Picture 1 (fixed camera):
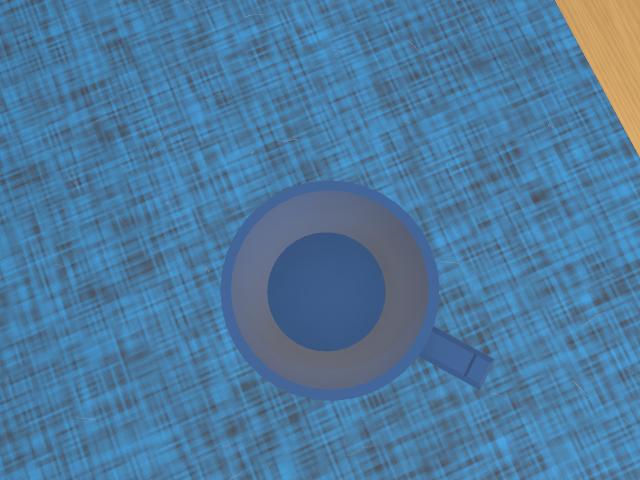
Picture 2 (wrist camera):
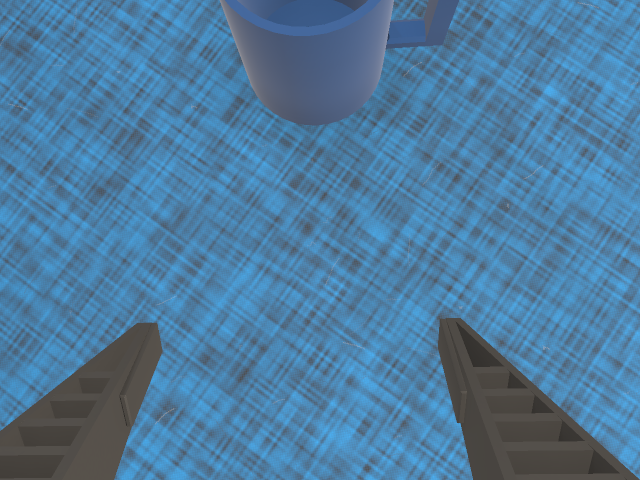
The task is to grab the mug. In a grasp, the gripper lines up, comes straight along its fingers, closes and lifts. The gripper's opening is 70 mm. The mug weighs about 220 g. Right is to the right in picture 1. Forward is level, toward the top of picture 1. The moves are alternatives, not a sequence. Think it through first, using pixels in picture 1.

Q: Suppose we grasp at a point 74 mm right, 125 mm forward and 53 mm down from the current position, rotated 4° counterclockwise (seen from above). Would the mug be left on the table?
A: Open fingertips: (243, 226) and (429, 320)
Their height above the table: 98 mm
Way in: a finger hits the mug at (426, 342).
Answer: Yes

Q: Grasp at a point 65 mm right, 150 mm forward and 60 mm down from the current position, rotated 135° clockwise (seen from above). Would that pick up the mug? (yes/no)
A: Open fingertips: (213, 228) and (403, 183)
Their height above the table: 91 mm
Way in: clear.
The fingers overlap it by 10 mm from their tips.
They meet a corner or a slope.
That's too steep for friction to hold.
Answer: no
